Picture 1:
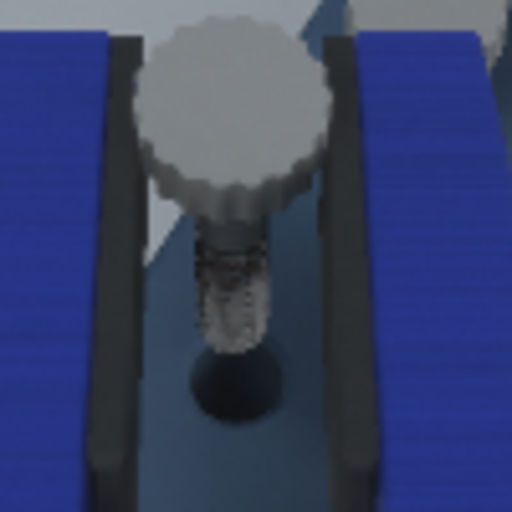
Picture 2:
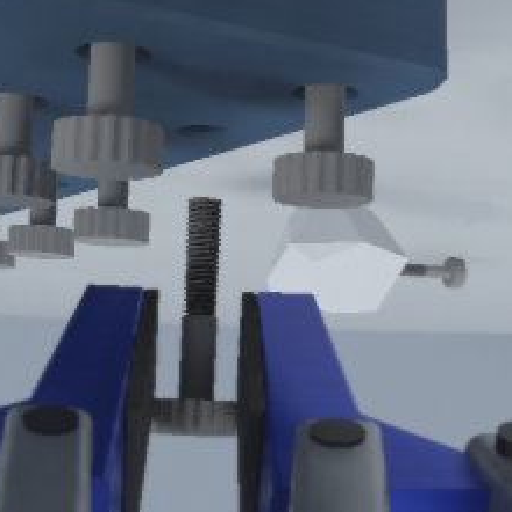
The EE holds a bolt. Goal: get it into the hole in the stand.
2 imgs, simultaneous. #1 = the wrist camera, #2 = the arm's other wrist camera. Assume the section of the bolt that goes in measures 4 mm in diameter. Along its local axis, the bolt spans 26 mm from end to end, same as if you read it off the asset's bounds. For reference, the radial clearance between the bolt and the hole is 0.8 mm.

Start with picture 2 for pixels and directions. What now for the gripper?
It's lined up and straight, so slide it straight in.
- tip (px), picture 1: x=232, y=321
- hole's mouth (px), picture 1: x=236, y=376
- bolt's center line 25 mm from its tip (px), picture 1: x=231, y=107
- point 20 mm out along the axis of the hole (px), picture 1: x=236, y=225
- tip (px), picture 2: x=205, y=199
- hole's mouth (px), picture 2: x=205, y=131
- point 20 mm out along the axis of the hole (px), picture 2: x=197, y=311
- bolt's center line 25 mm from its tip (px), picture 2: x=194, y=427
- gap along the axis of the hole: 7.7 mm
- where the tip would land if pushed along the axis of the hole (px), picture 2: x=207, y=132
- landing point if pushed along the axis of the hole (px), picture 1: x=232, y=375
